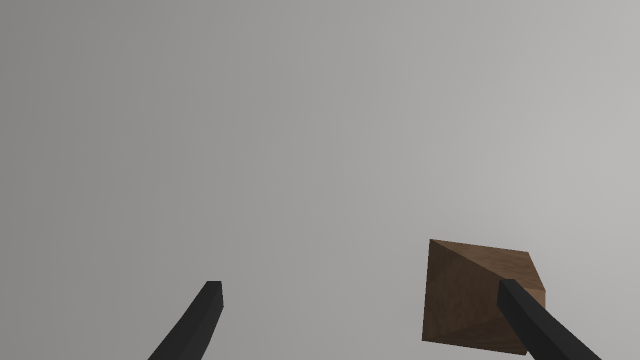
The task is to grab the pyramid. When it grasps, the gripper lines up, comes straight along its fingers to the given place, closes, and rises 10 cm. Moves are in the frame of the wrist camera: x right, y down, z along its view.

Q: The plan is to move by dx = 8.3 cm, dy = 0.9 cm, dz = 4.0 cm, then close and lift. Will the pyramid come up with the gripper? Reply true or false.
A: true

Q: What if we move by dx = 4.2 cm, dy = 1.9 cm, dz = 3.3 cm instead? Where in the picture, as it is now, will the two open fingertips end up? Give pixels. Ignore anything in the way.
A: (349, 320) and (571, 319)

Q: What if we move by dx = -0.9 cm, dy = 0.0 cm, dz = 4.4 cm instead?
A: (224, 266) and (431, 264)
